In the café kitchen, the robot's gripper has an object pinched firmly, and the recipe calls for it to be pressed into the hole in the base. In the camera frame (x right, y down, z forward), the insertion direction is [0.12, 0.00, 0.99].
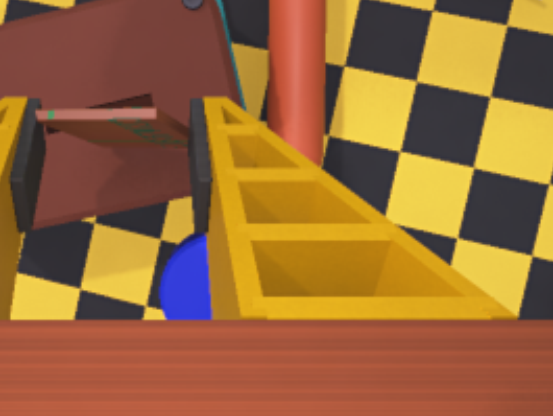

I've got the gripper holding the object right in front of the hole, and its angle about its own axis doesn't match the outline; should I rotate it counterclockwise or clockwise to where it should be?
Rotate it 13.1° counterclockwise.
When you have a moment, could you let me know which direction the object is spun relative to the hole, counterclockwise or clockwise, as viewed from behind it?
Clockwise
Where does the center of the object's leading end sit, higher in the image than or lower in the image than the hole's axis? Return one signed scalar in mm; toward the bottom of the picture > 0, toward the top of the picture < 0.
+6.3
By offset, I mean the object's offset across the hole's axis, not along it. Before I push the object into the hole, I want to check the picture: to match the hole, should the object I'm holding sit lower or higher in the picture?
higher
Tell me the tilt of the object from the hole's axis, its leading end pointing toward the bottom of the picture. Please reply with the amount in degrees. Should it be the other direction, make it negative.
+12.7
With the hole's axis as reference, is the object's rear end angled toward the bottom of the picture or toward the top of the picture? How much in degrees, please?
Up, 12.7°
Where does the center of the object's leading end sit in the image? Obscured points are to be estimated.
[153, 143]
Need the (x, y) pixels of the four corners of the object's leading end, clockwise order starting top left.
[104, 138], [205, 138], [205, 148], [103, 147]
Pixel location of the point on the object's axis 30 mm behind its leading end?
[97, 116]
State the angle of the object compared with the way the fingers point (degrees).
53.2°
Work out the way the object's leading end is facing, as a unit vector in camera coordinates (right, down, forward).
[0.35, 0.22, 0.91]
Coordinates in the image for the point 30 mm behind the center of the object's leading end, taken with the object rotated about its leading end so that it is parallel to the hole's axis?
[135, 153]
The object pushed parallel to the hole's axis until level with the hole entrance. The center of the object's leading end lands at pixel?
[155, 141]
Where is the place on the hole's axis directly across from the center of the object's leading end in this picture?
[94, 114]
